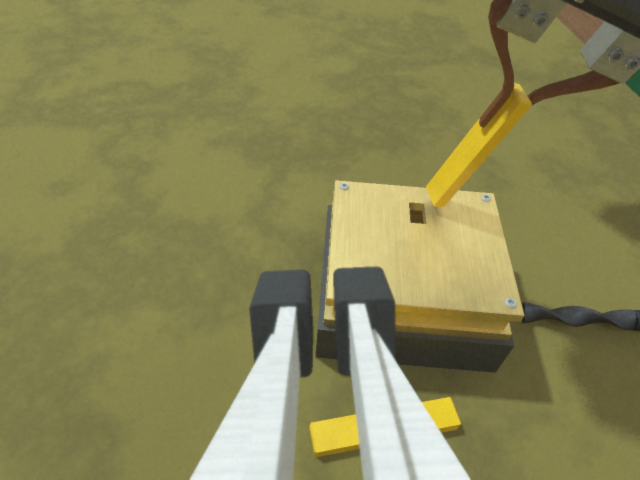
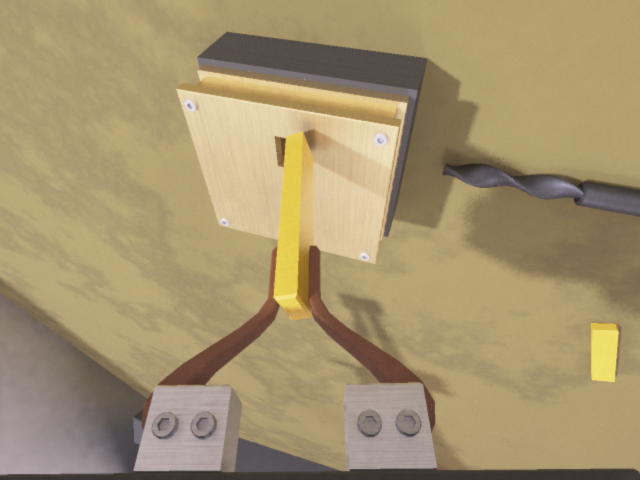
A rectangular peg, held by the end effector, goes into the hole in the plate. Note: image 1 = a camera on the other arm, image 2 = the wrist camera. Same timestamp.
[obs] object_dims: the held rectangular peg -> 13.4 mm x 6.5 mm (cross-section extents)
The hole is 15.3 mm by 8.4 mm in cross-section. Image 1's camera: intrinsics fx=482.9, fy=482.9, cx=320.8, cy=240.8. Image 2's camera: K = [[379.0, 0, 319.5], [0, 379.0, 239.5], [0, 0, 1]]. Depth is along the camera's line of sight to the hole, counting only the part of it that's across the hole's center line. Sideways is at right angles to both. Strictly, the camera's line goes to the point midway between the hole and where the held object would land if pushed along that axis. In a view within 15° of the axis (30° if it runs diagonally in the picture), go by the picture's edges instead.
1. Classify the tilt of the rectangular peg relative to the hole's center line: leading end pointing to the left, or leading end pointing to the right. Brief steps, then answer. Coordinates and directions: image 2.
Leading end at (300, 146)
50 mm back along its center line: (296, 250)
If it were straight, that would be at (244, 241)
The difference has a component of 48.1 px to the right
At about 3.3 px/mm, that's 48.1 / 3.3 = 14.6 mm
Its back end leans asin(14.6 / 50) = 17° that way, so its leading end points to the left
Answer: Left
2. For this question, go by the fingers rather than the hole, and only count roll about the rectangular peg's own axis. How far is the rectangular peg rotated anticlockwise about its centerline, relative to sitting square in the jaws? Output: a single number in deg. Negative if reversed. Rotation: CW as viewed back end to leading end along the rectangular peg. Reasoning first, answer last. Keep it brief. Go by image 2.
Across its leading end, its midline runs from (294, 148) to (306, 144)
Square in the fingers, that would run from (294, 146) to (306, 146)
So it's rolled about 16° anticlockwise
Answer: 16
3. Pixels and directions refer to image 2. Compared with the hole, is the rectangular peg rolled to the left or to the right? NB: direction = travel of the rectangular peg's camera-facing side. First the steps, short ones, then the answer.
Across its leading end, its midline runs from (294, 148) to (306, 144)
Matched to the hole, that would run from (294, 146) to (306, 146)
So it's rolled about 16° to the left
Answer: Left
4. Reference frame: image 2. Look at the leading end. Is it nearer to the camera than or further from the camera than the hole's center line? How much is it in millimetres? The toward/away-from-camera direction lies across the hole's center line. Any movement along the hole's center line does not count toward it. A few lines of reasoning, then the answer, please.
Image 2: leading end at (300, 146), hole at (285, 153)
Image 1: leading end at (433, 197), hole at (417, 213)
Let g be the gap along the axis, d the offset away from image 2's camera, and s the offset to the right in image 2
s ≈ 3.6 mm
In image 2 it looks -5.3 mm out along the axis: 0.69 g + 0.73 d - 0.01 s = -5.3
In image 1 it looks 9.9 mm out along the axis: 0.73 g - 0.67 d - 0.16 s = 9.9
Solving: g = 4.1 mm, d = -11.1 mm
Answer: 11.1 mm nearer
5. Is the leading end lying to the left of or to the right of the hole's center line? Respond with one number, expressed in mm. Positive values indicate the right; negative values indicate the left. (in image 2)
3.6
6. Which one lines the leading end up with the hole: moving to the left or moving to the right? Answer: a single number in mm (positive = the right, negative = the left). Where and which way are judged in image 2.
-3.6
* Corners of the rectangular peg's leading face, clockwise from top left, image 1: (426, 188), (434, 189), (441, 206), (433, 206)
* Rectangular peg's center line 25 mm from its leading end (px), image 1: (460, 165)
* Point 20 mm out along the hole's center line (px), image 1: (425, 184)
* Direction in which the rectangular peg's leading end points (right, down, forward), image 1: [-0.36, 0.58, 0.73]
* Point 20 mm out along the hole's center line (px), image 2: (266, 184)
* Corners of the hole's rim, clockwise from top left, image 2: (274, 135), (293, 139), (296, 169), (277, 166)
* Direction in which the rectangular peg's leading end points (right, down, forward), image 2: [-0.01, -0.79, 0.62]
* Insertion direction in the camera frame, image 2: [0.31, -0.73, 0.61]
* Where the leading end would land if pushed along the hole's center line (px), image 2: (304, 140)
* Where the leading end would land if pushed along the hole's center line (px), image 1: (432, 203)
